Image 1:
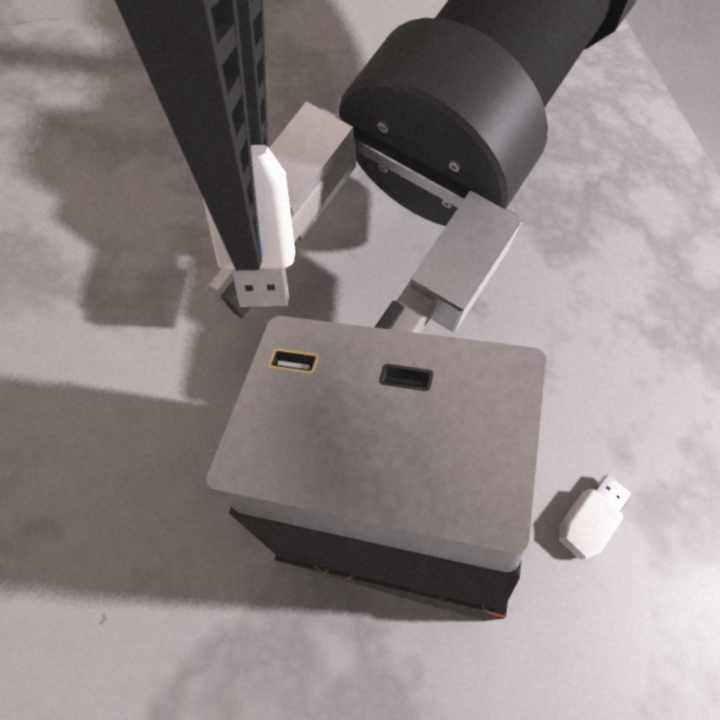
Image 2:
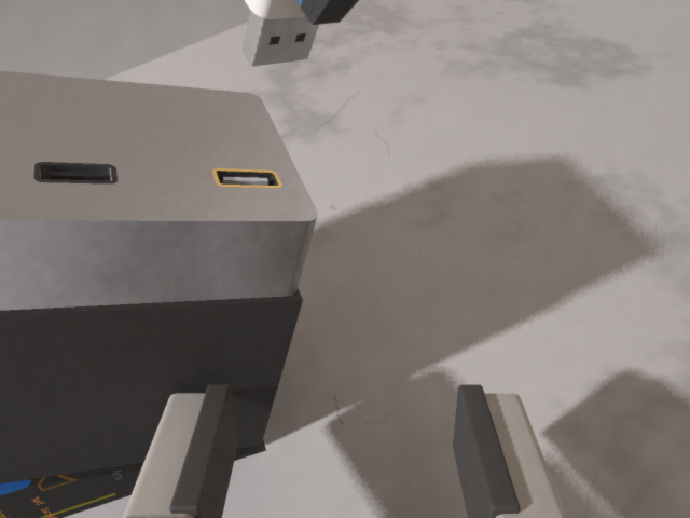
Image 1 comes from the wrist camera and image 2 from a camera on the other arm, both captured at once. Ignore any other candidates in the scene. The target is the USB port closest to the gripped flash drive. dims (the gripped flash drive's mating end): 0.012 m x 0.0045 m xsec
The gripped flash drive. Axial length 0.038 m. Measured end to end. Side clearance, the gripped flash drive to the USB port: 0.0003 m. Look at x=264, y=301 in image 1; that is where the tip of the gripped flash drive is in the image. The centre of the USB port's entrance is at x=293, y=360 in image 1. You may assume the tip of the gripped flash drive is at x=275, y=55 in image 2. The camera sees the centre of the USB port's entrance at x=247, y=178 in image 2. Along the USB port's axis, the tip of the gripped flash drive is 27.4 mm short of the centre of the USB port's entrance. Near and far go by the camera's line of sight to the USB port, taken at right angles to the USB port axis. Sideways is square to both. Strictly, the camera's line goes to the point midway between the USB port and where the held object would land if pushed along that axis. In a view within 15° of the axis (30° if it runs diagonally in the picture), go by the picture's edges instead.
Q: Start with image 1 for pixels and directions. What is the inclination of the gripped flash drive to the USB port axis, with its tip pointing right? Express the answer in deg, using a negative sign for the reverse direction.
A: -12
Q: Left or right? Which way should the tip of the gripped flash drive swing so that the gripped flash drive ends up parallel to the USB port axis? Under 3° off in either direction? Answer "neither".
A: right
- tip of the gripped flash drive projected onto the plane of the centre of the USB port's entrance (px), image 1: x=291, y=359
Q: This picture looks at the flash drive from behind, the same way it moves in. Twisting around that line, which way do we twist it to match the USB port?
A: Clockwise.
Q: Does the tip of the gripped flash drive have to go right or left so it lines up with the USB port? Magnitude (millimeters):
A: right, 0.5 mm
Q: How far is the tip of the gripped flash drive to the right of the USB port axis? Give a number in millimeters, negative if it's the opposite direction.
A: -0.5
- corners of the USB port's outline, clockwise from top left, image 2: x=215, y=170, x=273, y=172, x=279, y=186, x=220, y=184
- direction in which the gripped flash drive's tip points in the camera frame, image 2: [-0.31, 0.53, 0.79]
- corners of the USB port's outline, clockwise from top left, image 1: x=276, y=350, x=316, y=356, x=311, y=371, x=270, y=365
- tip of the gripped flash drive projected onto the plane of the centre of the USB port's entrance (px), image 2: x=251, y=179
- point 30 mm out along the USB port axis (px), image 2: x=273, y=40
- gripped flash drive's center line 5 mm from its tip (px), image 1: x=261, y=285
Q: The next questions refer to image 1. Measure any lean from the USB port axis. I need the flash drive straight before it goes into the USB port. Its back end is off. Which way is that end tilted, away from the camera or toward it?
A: Away from the camera.
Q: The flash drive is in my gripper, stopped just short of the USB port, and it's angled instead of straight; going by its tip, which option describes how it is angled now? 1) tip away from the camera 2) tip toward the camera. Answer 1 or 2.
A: 2
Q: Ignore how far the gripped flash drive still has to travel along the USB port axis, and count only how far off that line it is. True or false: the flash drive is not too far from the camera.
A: False
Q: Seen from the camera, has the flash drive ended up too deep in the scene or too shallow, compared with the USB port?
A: Too deep
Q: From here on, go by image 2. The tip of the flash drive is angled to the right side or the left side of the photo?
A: It is angled to the left side.
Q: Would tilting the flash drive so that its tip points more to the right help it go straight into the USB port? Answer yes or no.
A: yes
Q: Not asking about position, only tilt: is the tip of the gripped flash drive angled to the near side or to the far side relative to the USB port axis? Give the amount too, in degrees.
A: far side, 17°
